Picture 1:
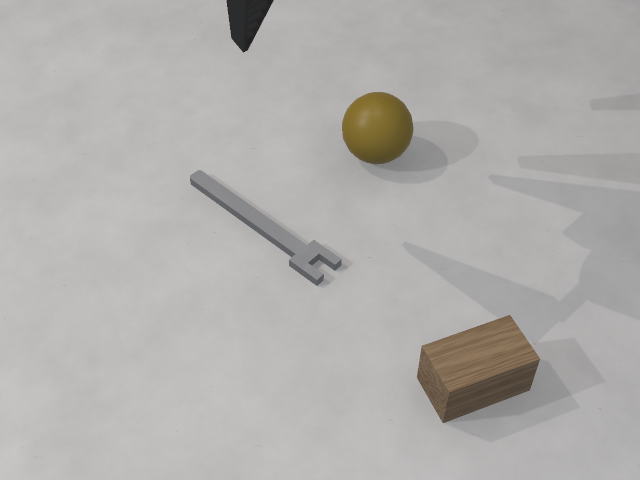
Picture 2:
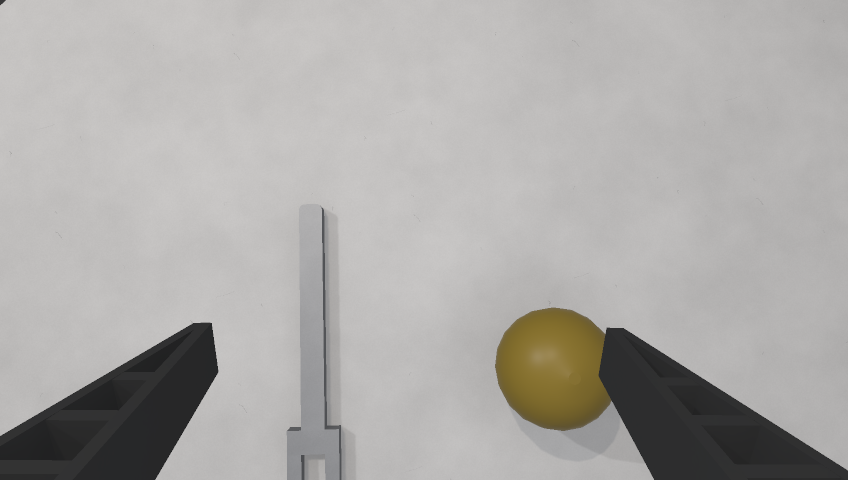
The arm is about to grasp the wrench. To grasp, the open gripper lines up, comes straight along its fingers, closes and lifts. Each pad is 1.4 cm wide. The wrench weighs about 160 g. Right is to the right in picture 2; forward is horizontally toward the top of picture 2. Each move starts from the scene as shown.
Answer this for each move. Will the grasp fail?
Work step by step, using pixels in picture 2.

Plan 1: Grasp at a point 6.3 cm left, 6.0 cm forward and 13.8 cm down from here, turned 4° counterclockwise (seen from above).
Open fingertips: (203, 208) and (383, 198)
Their height above the table: 3.8 cm
Way in: clear.
Between the pads: nothing. They close 6.4 cm to the side of it.
Answer: Yes.

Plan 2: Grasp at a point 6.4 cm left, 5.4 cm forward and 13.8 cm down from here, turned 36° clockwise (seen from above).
Open fingertips: (221, 160) and (363, 268)
Their height above the table: 3.9 cm
Way in: clear.
Between the pads: nothing. They close 3.0 cm short of it.
Answer: Yes.

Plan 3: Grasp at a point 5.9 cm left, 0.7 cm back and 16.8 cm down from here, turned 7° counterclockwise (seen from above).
Open fingertips: (228, 332) and (393, 315)
Their height above the table: 0.8 cm
Way in: clear.
The fingers overlap it by 0.3 cm from their tips.
Width at the pads: 1.3 cm
Once gripped, the pads press on it about 5° from head-on.
Weight: about 160 g
Center of mass: (313, 353)
The pads can hold that.
Answer: No.
